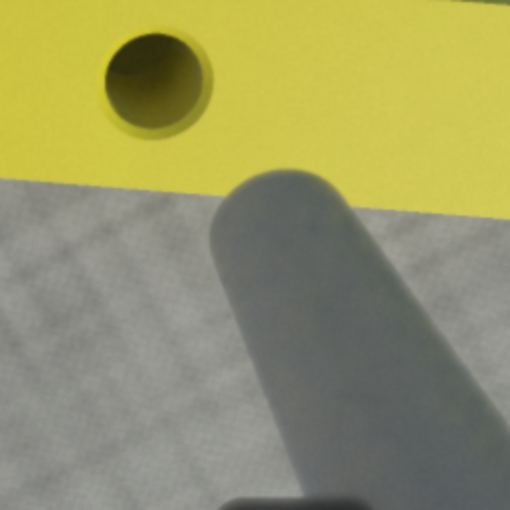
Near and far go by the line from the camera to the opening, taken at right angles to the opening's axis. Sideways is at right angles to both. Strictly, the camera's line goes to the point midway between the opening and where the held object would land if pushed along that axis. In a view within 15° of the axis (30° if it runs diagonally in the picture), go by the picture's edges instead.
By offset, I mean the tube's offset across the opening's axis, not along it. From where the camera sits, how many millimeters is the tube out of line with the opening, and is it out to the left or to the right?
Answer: 3.1 mm, to the right
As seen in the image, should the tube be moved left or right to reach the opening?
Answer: Left
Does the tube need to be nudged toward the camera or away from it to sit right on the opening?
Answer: Toward it
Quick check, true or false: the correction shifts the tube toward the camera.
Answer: True
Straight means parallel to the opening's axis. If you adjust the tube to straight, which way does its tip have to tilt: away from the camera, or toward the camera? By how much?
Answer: Away from the camera, 2 degrees
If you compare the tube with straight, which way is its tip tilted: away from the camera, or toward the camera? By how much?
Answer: Toward the camera, 2 degrees
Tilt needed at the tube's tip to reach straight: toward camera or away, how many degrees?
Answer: Away, 2°
